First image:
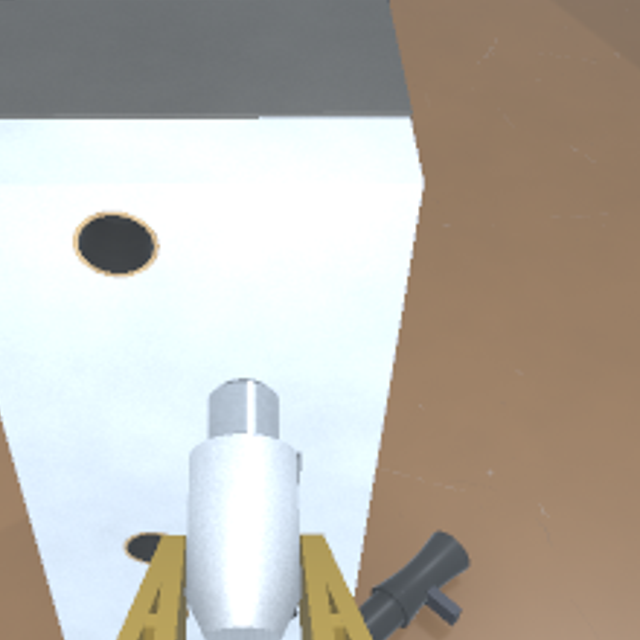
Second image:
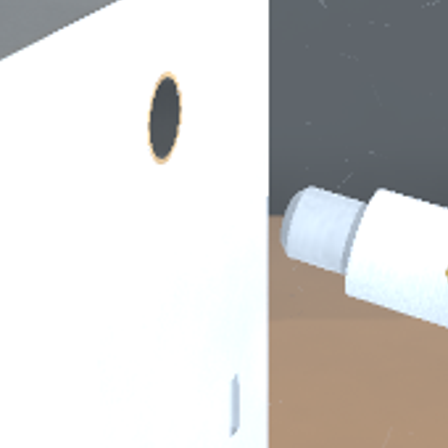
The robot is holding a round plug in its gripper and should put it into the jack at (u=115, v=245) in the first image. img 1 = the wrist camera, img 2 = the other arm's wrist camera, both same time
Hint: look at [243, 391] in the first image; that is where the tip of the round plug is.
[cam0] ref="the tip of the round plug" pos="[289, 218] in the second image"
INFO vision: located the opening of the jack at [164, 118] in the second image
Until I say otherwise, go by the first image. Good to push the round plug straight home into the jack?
No. Tilt the round plug's tail end 11.3° towards the camera, pivoting on its leading end. Shift the round plug 24.6 mm left and 21.5 mm towards the camera. Then push it straight in.
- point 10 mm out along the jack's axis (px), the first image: [111, 283]
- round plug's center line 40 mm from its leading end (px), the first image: [243, 599]
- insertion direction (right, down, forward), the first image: [0.00, -0.74, 0.67]
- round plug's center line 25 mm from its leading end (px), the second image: [426, 261]
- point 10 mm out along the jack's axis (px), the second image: [221, 123]
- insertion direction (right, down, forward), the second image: [-0.89, -0.11, 0.44]
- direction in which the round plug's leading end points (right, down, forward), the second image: [-0.88, -0.29, 0.38]
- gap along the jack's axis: 14.3 mm
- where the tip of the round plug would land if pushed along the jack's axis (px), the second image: [214, 209]
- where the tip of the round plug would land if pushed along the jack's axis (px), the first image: [243, 336]
